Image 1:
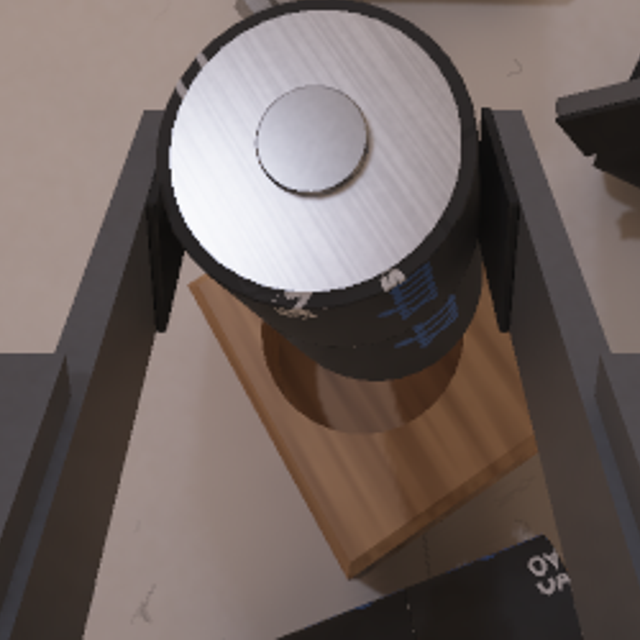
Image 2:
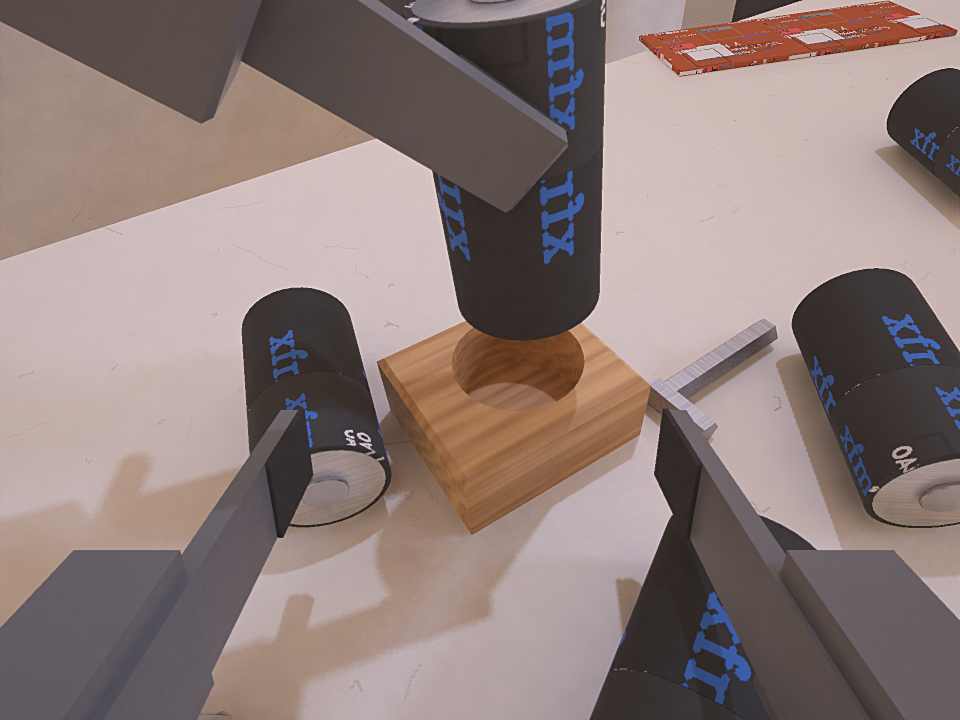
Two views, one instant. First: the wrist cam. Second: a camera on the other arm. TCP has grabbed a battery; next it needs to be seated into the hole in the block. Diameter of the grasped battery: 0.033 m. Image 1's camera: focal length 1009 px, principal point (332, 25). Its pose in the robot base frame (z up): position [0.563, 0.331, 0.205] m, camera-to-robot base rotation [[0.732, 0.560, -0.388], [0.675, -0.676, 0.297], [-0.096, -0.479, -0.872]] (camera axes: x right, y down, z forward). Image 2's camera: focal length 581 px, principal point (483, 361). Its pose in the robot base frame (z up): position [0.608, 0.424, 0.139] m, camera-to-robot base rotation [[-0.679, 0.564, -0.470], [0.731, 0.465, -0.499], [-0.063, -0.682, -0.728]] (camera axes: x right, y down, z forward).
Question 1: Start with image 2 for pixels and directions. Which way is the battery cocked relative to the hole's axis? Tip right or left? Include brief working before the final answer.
Tip at (527, 293)
50 mm back along its center line: (508, 66)
If it were straight, that would be at (525, 69)
The difference has a component of 16.9 px left
At about 5.82 px/mm, that's 16.9 / 5.82 = 2.9 mm
Its back end leans asin(2.9 / 50) = 3° that way, so its tip points right
=> Right
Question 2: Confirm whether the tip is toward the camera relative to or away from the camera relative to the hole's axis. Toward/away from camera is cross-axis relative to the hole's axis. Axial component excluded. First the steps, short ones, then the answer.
Image 2: tip at (527, 293), hole at (517, 358)
Image 1: tip at (375, 269), hole at (361, 325)
Let g be the gap along the axis, d the offset away from image 2's camera, and s the offset to the right in image 2
s ≈ 2.9 mm
In image 2 it looks 15.1 mm out along the axis: 0.69 g + 0.73 d - 0.01 s = 15.1
In image 1 it looks 4.7 mm across the axis (right is positive): -0.95 d + 0.33 s = 4.7
Solving: g = 26.1 mm, d = -3.9 mm
=> Toward
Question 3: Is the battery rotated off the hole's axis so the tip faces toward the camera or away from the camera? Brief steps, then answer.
Tip at (527, 293)
50 mm back along its center line: (508, 66)
If it were straight, that would be at (525, 69)
The difference has a component of 4.8 px away from the camera
At about 2.24 px/mm, that's 4.8 / 2.24 = 2.1 mm
Its back end leans asin(2.1 / 50) = 2° that way, so its tip points toward the camera
=> Toward
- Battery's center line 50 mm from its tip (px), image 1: (329, 174)
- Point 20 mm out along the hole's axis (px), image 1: (352, 297)
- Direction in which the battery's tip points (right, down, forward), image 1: [0.14, 0.43, 0.89]
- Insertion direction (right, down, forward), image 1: [0.10, 0.48, 0.87]
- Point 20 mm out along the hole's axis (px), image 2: (515, 303)
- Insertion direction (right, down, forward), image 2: [0.06, 0.68, 0.73]
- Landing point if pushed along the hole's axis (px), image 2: (528, 369)
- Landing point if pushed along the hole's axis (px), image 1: (384, 308)
